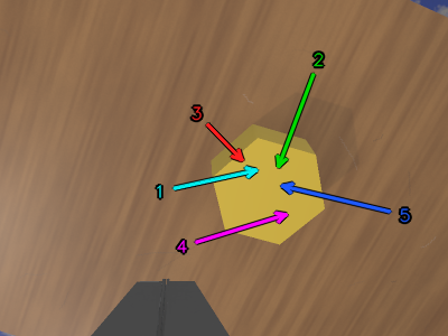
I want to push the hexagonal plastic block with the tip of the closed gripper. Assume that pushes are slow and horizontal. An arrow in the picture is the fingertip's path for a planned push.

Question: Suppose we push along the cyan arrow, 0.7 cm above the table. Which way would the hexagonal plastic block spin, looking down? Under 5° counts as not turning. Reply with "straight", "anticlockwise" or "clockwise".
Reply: clockwise
